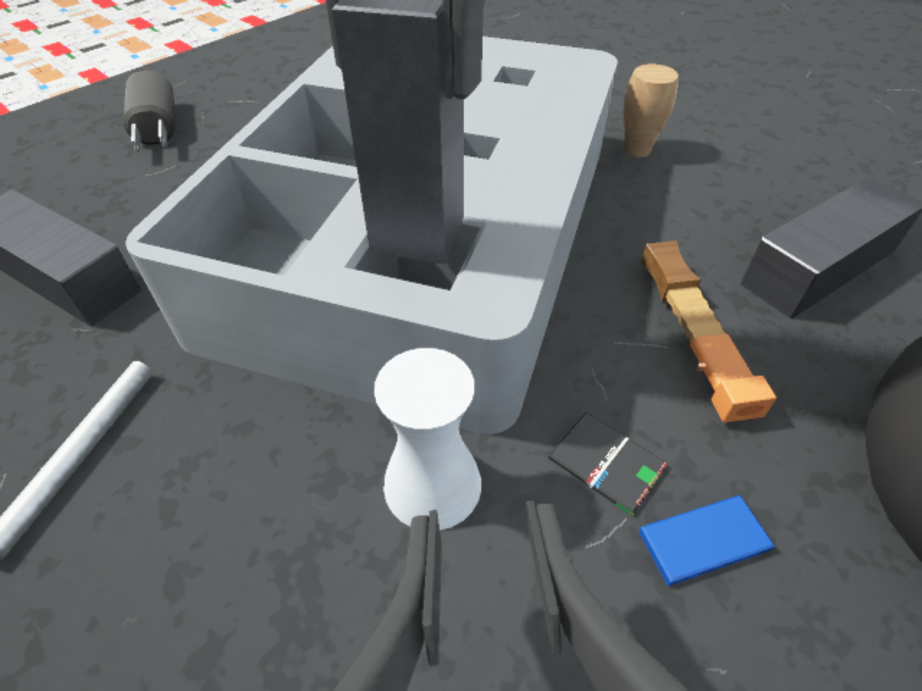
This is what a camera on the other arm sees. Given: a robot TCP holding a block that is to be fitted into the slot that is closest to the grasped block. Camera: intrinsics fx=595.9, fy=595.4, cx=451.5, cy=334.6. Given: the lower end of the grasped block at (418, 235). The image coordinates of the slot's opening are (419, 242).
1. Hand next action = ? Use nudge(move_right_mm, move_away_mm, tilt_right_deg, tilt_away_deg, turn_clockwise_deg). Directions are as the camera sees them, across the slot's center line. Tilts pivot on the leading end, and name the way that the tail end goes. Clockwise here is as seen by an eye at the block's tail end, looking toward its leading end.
nudge(0.0, -2.5, 0, 0, 4)

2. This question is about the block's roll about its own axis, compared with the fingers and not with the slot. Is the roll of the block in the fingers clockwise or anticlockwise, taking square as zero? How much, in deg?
12.6° anticlockwise

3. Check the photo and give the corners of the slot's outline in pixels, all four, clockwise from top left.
(391, 205), (480, 222), (450, 285), (352, 264)

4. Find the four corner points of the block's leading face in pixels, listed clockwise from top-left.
(395, 209), (461, 218), (443, 264), (372, 252)

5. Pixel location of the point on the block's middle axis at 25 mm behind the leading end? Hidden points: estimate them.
(413, 164)

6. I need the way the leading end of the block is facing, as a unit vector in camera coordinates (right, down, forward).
[0.02, 0.66, 0.75]

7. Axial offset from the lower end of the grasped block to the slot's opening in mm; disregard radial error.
1.0 mm

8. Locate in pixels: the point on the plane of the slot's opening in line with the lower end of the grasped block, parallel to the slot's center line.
(418, 237)

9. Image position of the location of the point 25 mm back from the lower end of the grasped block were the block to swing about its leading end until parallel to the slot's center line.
(413, 164)

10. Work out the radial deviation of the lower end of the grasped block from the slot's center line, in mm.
2.5
